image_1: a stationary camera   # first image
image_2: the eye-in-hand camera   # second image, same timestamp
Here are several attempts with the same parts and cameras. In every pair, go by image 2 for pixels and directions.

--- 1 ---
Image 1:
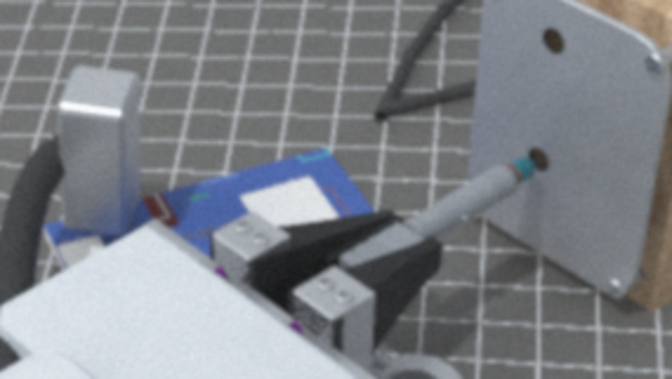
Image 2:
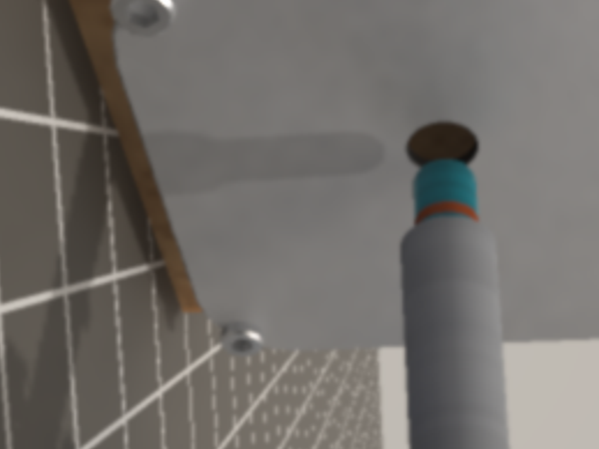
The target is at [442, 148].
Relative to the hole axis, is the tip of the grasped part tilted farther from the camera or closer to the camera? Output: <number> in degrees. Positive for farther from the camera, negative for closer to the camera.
0
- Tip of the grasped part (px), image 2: [444, 180]
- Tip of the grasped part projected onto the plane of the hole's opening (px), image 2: [442, 148]
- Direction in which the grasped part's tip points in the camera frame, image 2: [0.00, -0.80, 0.60]

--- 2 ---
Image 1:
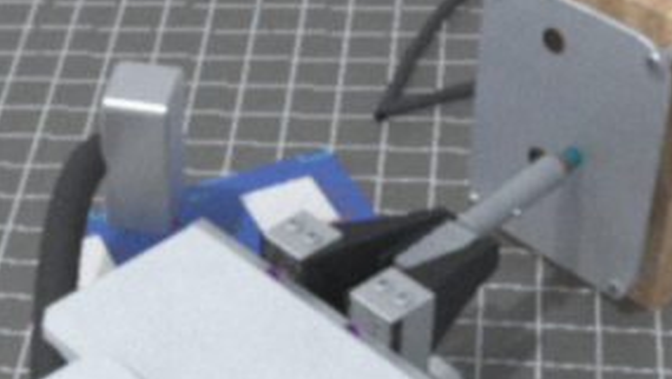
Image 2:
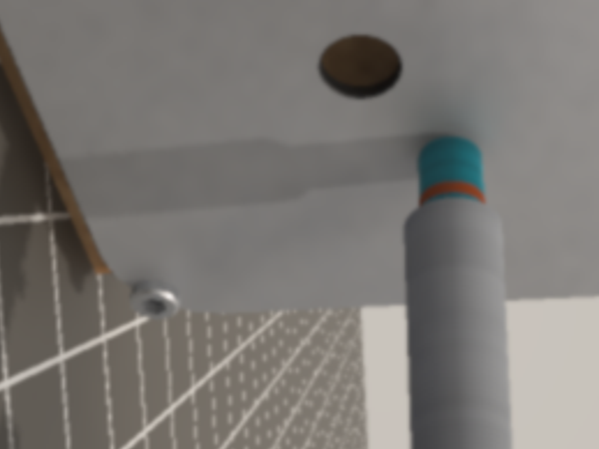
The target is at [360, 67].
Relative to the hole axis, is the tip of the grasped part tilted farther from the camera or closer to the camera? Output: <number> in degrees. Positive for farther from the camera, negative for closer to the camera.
-4
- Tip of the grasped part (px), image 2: [449, 156]
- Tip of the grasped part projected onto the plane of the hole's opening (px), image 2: [449, 154]
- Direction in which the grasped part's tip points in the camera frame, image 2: [0.01, -0.83, 0.55]

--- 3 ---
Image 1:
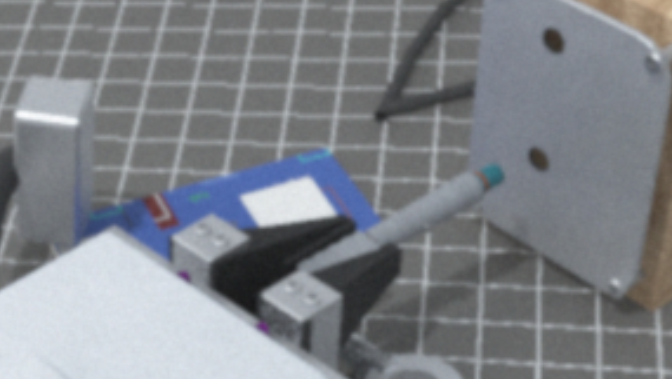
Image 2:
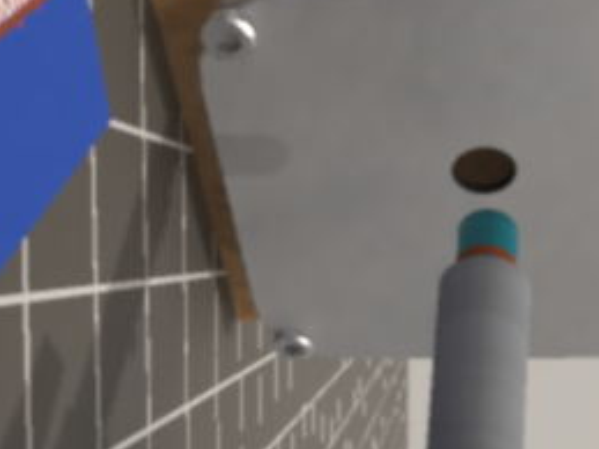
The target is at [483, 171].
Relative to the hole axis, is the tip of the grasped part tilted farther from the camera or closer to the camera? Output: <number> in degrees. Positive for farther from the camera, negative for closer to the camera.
5
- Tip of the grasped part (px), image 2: [488, 230]
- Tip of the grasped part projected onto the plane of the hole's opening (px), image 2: [485, 149]
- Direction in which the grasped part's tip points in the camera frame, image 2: [0.12, -0.71, 0.69]
